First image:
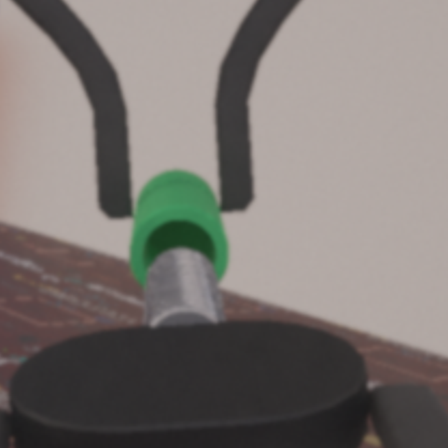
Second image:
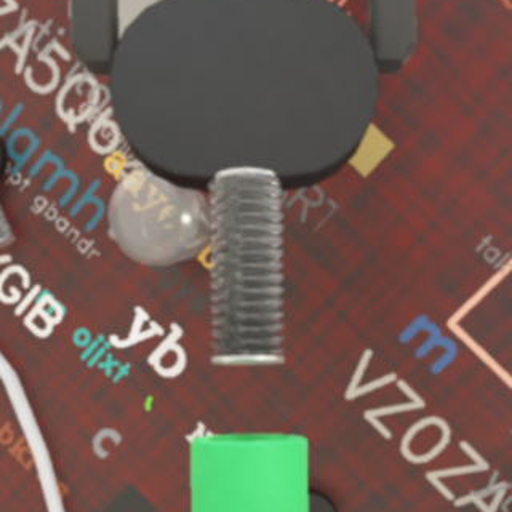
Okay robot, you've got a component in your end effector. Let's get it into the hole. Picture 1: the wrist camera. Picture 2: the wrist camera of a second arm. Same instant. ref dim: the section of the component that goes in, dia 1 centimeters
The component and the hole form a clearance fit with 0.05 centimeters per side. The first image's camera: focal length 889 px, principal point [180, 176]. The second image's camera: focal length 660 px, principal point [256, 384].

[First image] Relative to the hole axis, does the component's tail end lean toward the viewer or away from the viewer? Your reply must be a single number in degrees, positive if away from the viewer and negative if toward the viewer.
0
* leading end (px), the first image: [181, 282]
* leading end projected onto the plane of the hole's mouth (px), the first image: [180, 261]
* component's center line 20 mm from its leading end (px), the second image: [245, 211]
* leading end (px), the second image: [247, 363]
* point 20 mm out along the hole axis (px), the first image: [181, 299]
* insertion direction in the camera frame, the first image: [-0.02, -0.19, 0.98]
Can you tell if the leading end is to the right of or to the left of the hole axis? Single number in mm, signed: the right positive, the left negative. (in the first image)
0.1
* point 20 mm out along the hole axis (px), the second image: [247, 283]
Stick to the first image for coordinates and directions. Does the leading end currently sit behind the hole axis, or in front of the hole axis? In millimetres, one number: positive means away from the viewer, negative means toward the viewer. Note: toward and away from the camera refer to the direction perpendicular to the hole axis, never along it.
1.0
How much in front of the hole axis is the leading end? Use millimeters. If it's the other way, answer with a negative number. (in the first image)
-1.0
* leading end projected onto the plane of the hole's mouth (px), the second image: [248, 437]
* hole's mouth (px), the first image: [179, 255]
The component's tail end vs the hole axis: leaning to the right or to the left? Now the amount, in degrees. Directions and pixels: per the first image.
0 deg
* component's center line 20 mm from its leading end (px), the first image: [185, 335]
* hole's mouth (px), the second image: [249, 437]
